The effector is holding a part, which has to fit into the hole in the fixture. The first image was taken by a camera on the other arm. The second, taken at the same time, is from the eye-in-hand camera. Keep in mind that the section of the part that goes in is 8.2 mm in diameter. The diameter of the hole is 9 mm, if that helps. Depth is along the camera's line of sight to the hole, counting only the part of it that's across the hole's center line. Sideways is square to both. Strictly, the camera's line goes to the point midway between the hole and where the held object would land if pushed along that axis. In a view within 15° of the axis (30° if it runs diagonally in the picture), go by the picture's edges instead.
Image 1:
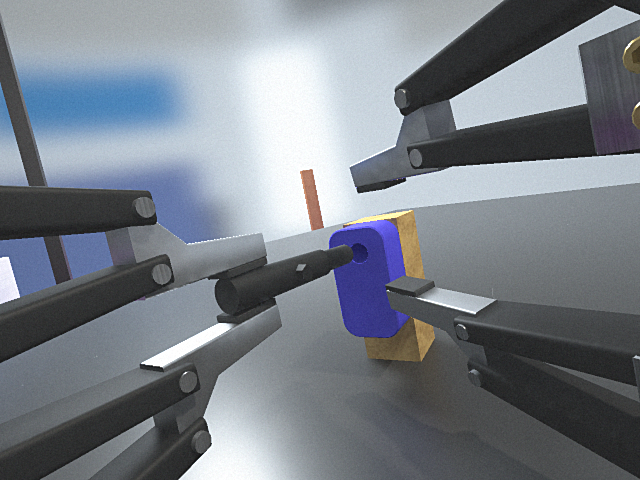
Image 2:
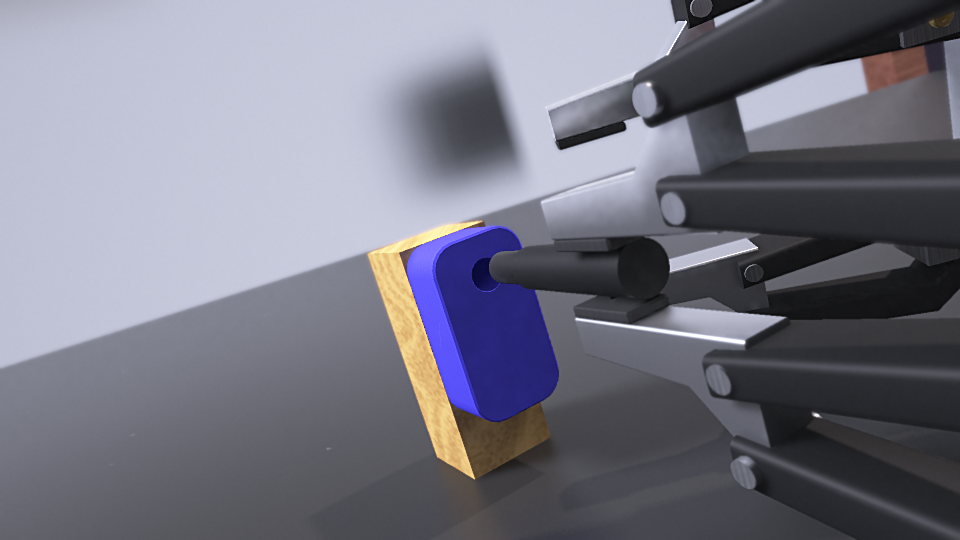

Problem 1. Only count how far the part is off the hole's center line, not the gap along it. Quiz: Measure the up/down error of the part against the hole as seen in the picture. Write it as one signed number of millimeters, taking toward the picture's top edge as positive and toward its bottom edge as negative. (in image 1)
+2 mm
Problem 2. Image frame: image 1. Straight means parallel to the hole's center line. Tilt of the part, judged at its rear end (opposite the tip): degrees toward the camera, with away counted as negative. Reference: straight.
-5°
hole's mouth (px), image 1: (358, 253)
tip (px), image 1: (345, 254)
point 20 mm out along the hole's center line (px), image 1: (337, 264)
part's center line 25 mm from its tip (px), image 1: (308, 267)
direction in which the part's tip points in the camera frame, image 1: [0.59, -0.16, 0.79]
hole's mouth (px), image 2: (487, 274)
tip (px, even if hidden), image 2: (503, 267)
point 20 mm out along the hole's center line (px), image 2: (526, 275)
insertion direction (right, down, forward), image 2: [-0.46, -0.01, 0.89]
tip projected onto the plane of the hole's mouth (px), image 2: (483, 267)
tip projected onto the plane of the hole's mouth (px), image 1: (356, 248)
